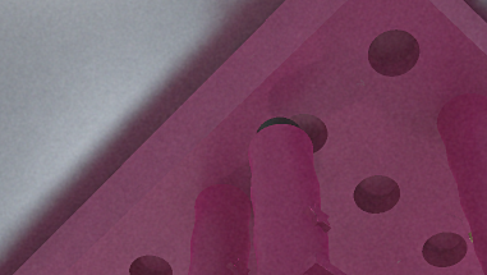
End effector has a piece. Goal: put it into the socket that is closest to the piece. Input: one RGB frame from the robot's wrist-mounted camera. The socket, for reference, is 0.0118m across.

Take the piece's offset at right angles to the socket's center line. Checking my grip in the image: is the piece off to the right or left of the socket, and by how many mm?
Left, 6 mm
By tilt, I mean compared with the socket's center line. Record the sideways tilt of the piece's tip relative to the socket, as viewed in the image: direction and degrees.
Left, 2.8°
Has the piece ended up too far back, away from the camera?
No
